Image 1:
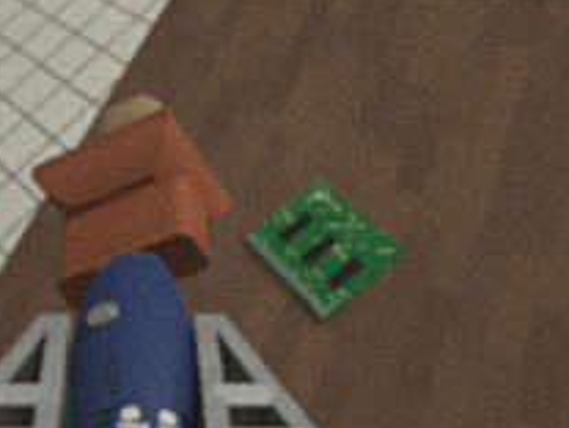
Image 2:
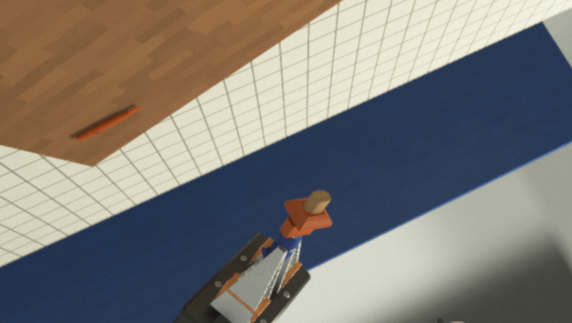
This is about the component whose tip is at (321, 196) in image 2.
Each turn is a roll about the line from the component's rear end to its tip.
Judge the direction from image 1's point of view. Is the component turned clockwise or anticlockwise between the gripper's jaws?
anticlockwise
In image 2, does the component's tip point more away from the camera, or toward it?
toward
